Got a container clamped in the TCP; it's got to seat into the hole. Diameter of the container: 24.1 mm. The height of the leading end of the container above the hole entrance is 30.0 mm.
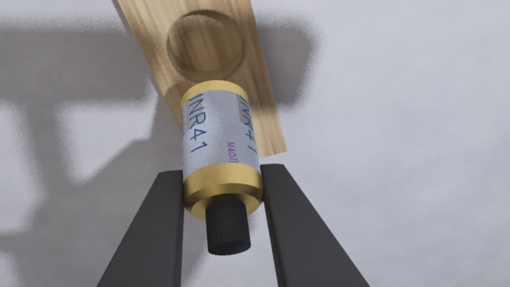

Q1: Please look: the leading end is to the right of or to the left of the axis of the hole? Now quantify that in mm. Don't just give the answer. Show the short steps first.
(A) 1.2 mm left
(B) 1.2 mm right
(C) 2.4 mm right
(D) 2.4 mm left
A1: Leading end at (214, 99), hole at (206, 50)
Gap along the axis ≈ 30.0 mm
Pushed straight in, it lands at (212, 63)
Its miss has a component of 5.8 px to the right
Scale that way ≈ 2.37 px/mm
Offset = 5.8 / 2.37 = 2.4 mm
Answer: C

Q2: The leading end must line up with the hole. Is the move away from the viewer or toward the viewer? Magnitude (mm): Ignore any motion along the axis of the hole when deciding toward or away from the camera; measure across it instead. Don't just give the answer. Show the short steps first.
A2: Leading end at (214, 99), hole at (206, 50)
Gap along the axis ≈ 30.0 mm
Pushed straight in, it lands at (212, 63)
Its miss has a component of 12.8 px away from the viewer
Scale that way ≈ 2.21 px/mm
Offset = 12.8 / 2.21 = 5.8 mm
Answer: 5.8 mm toward

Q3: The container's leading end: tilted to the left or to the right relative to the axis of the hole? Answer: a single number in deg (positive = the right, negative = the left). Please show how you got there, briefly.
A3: Leading end at (214, 99)
50 mm back along its center line: (228, 232)
If it were straight, that would be at (219, 203)
The difference has a component of 8.2 px to the right
At about 3.74 px/mm, that's 8.2 / 3.74 = 2.2 mm
Its back end leans asin(2.2 / 50) = 3° that way, so its leading end points to the left
Answer: -3

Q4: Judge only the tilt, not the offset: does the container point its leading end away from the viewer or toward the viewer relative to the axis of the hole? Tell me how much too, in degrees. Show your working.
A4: If it were straight, the container would be seen about 31° from end-on
It's seen about 49° from end-on
Its back end leans 49 - 31 = 18° away from the viewer, so its leading end points toward the viewer
Answer: 18° toward

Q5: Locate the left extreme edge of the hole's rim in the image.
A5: (166, 51)

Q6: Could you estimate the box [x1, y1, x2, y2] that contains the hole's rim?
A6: [166, 11, 245, 85]

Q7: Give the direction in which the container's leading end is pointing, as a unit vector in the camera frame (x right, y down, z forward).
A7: [-0.13, -0.82, 0.55]

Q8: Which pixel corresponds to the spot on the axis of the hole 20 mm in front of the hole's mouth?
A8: (207, 72)

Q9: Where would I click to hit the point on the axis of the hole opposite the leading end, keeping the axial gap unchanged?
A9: (207, 86)
